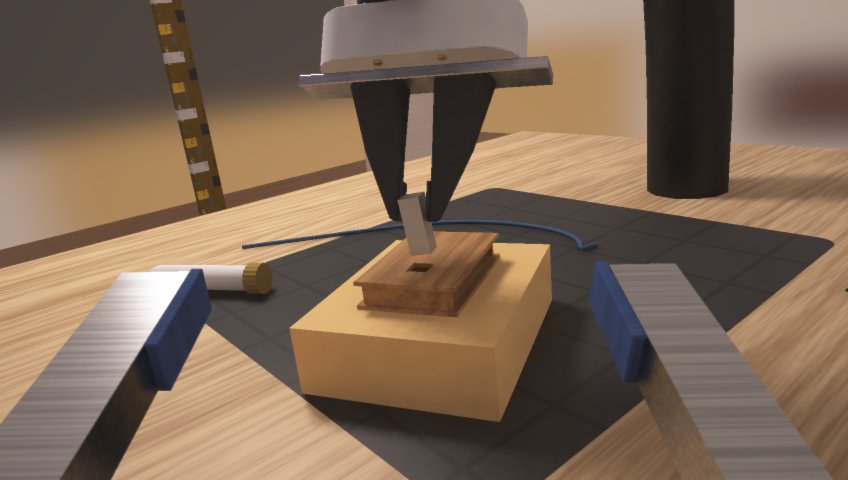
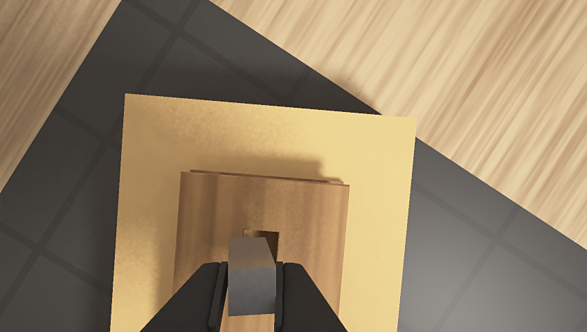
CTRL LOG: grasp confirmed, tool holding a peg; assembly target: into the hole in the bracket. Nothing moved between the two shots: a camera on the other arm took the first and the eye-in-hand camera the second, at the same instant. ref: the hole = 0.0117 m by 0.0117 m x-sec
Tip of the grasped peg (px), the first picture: [424, 251]
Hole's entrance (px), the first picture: [419, 267]
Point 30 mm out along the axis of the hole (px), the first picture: [413, 213]
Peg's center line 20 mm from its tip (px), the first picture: [415, 215]
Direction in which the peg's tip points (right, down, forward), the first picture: [0.22, 0.94, 0.27]
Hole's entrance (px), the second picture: [259, 248]
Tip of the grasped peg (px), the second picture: [247, 255]
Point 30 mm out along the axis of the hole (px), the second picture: [254, 277]
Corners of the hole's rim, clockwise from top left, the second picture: [243, 229], [278, 232], [276, 266], [240, 264]
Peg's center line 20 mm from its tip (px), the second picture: [250, 276]
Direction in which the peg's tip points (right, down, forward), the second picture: [-0.15, -0.06, 0.99]
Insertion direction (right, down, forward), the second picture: [-0.03, -0.05, 1.00]
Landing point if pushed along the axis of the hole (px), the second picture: [249, 248]
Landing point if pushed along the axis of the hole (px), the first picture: [425, 267]

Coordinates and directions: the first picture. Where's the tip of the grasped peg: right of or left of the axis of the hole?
Right

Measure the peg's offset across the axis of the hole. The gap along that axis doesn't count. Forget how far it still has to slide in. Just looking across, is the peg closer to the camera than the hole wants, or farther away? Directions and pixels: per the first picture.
closer

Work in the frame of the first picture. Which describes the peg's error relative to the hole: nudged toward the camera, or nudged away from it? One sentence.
It's nudged toward the camera.

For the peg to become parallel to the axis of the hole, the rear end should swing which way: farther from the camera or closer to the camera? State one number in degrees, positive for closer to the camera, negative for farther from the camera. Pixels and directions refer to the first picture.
3

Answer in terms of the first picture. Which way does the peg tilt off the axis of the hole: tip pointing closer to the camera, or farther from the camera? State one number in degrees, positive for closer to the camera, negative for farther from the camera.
3

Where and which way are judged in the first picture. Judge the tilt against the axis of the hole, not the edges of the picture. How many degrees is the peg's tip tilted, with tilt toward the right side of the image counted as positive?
6°

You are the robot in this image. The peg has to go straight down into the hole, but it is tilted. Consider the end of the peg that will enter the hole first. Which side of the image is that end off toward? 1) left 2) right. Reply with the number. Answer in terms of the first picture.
2

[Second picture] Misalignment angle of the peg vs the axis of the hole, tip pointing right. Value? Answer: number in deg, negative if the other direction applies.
-7

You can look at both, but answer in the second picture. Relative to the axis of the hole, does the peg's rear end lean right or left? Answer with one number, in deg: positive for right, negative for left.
7
